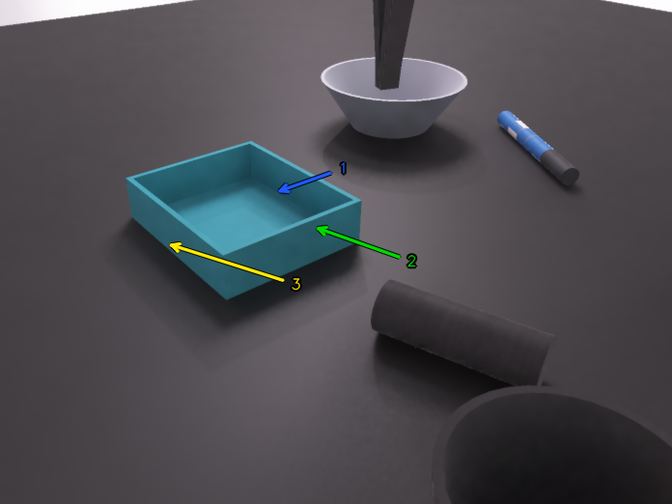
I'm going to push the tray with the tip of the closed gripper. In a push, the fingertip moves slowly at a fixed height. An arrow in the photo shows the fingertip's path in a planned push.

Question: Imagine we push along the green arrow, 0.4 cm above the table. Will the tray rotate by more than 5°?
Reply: Yes.
